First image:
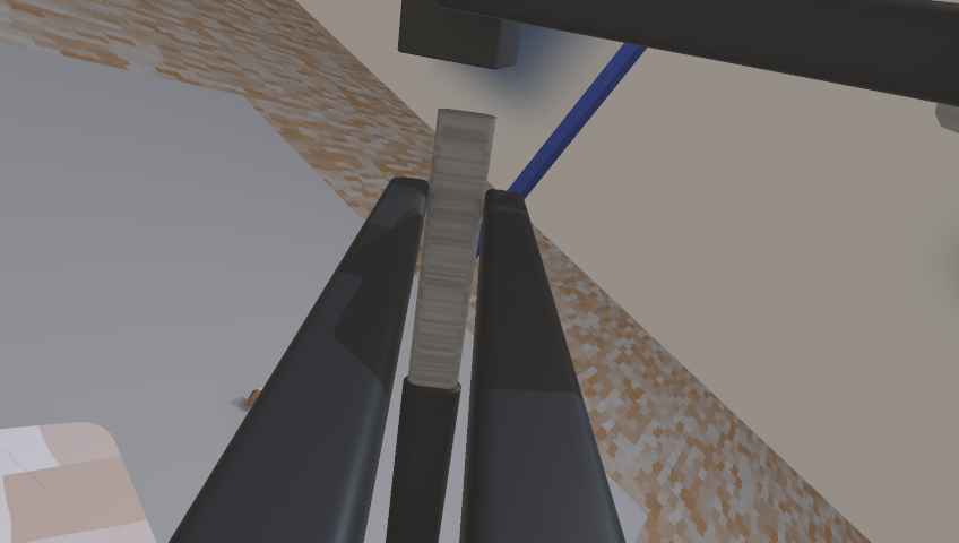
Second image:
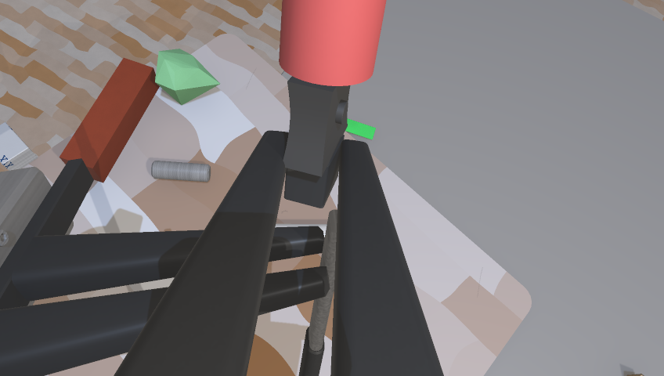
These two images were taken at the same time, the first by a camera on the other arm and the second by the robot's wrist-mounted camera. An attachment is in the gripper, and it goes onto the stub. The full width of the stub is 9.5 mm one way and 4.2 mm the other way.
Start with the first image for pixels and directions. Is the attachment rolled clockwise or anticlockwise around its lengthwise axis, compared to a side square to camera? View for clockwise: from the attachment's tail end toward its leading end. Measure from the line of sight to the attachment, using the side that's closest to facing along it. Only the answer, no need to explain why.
clockwise
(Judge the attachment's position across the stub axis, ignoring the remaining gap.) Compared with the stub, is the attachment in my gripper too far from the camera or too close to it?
It's too close to the camera.
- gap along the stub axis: 9 mm
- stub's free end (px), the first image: x=467, y=113
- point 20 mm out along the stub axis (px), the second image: x=349, y=157
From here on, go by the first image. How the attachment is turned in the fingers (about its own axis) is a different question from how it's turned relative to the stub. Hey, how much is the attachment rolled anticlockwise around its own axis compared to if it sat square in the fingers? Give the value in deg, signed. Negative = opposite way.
-13
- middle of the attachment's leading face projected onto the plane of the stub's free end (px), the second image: x=308, y=213
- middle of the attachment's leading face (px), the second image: x=312, y=186
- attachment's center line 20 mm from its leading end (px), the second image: x=320, y=116
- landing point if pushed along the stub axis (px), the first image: x=450, y=119
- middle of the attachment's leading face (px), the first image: x=457, y=58
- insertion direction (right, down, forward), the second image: [-0.13, 0.79, 0.60]
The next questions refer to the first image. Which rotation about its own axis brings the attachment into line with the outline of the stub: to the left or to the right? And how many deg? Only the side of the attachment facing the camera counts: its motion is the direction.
right, 20°
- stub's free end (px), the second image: x=337, y=221
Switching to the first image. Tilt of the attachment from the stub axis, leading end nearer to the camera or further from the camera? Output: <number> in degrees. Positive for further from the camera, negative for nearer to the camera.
+1
